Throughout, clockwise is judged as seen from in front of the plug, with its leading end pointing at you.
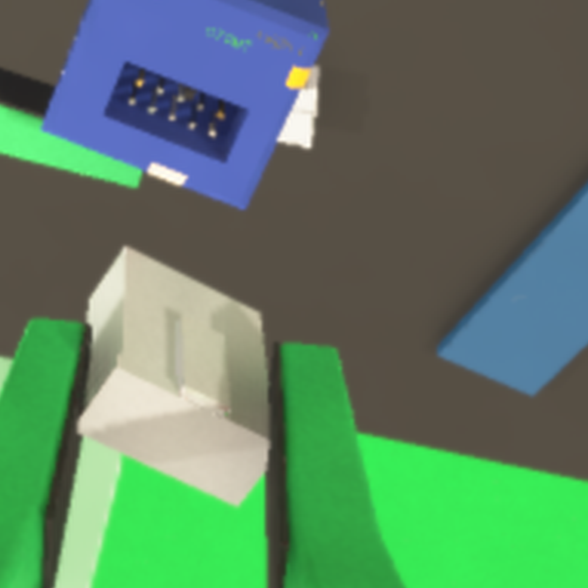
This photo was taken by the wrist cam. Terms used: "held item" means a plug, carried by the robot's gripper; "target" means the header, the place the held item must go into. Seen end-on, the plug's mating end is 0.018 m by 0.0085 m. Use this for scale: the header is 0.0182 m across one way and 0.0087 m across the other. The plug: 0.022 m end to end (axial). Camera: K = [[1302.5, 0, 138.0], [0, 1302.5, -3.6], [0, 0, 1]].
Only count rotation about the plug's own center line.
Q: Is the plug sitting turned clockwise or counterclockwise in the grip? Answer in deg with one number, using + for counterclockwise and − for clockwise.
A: 27
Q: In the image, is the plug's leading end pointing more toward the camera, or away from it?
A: away
